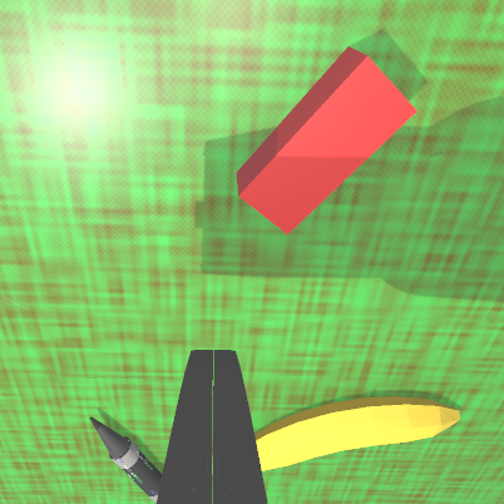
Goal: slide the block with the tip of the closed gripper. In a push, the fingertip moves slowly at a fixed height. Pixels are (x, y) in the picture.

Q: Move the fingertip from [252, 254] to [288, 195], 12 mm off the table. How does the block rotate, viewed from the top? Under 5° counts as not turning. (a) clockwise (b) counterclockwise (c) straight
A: c
